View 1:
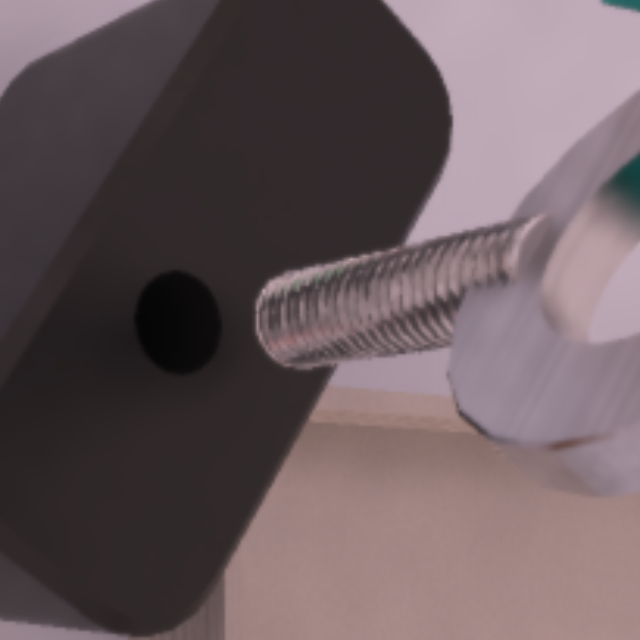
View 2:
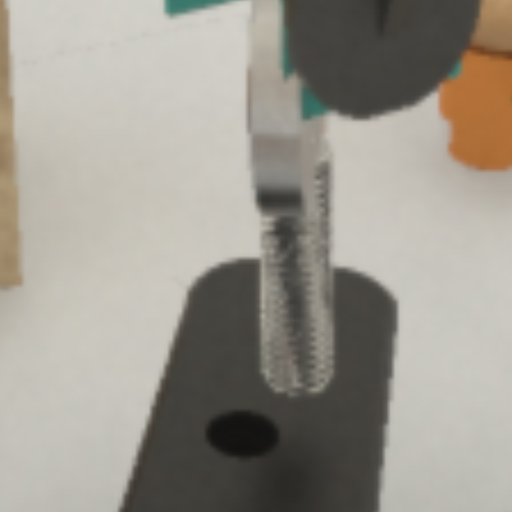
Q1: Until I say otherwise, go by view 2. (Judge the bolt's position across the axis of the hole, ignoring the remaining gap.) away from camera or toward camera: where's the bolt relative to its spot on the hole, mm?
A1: away from camera, 3.2 mm
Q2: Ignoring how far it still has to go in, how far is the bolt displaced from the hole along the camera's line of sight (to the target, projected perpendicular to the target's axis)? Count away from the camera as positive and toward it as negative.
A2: +3.2 mm
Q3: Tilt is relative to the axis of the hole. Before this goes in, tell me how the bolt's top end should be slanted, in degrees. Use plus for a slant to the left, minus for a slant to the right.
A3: -3.7°
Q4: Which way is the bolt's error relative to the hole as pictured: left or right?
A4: Right
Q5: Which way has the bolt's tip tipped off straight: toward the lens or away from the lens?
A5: Away from the lens, by 2.6°.
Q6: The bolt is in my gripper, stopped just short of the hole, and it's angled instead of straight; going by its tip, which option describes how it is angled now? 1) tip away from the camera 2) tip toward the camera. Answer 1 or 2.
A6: 1
